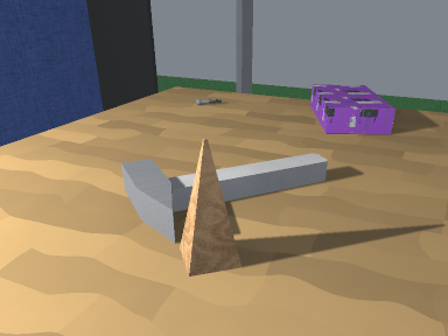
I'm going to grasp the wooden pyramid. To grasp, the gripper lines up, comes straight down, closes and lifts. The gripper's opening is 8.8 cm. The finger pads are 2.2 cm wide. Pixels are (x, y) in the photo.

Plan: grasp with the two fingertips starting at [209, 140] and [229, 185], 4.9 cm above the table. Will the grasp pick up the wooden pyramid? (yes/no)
no
